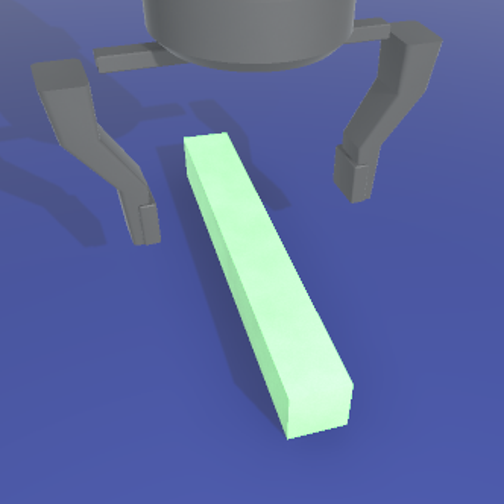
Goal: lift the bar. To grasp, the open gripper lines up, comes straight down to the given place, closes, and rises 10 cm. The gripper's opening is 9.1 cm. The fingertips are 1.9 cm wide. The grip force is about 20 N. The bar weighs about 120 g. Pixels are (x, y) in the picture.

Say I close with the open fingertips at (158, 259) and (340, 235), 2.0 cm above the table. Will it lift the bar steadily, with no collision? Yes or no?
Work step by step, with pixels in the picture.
Way in: clear.
The fingers overlap it by 0.6 cm from their tips.
Width at the pads: 2.6 cm
Once gripped, the pads press on it head-on.
Weight: about 120 g
Center of mass: (250, 255), 0.2 cm horizontally from the middle of where it's gripped
The pads can hold that.
Answer: Yes
